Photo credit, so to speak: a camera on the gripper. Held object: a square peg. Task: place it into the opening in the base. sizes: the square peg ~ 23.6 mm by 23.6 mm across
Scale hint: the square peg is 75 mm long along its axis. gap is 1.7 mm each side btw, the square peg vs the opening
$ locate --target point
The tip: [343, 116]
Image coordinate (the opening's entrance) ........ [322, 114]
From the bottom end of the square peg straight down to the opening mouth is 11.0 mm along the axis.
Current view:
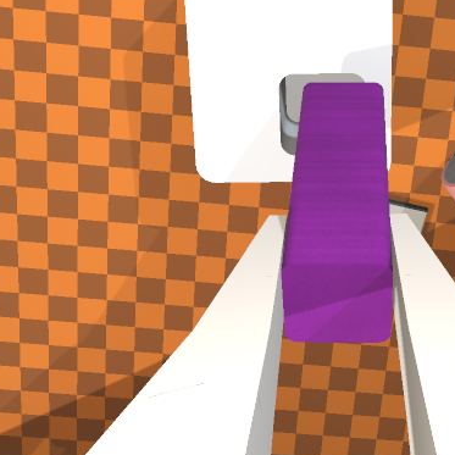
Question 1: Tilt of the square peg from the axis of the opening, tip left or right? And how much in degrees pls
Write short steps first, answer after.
Tip at [343, 116]
50 mm back along its center line: [339, 228]
If it were straight, that would be at [345, 184]
The difference has a component of 5.7 px left
At about 4.17 px/mm, that's 5.7 / 4.17 = 1.4 mm
Its back end leans asin(1.4 / 50) = 2° that way, so its tip points right
Answer: right, 2°
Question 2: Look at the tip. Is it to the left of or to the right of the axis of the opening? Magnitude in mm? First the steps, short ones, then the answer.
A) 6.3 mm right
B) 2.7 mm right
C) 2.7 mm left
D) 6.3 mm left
Tip at [343, 116], opening at [322, 114]
Gap along the axis ≈ 11.0 mm
Pushed straight in, it lands at [343, 105]
Its miss has a component of 20.2 px right
Scale that way ≈ 3.21 px/mm
Offset = 20.2 / 3.21 = 6.3 mm
Answer: A
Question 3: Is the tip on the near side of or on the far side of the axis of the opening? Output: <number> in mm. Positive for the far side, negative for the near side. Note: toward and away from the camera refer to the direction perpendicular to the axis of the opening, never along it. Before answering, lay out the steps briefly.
Tip at [343, 116], opening at [322, 114]
Gap along the axis ≈ 11.0 mm
Pushed straight in, it lands at [343, 105]
Its miss has a component of 9.9 px to the near side
Scale that way ≈ 3.05 px/mm
Offset = 9.9 / 3.05 = 3.2 mm
Answer: -3.2
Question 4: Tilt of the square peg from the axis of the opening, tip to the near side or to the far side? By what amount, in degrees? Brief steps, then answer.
If it were straight, the square peg would be seen about 19° from end-on
It's seen about 33° from end-on
Its back end leans 33 - 19 = 14° to the far side, so its tip points to the near side
Answer: near side, 14°
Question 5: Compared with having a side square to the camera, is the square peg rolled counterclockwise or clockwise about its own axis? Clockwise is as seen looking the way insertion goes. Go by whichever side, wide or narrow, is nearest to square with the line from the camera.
counterclockwise
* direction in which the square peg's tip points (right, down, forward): [0.01, -0.52, 0.86]
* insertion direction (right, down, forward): [-0.02, -0.29, 0.96]
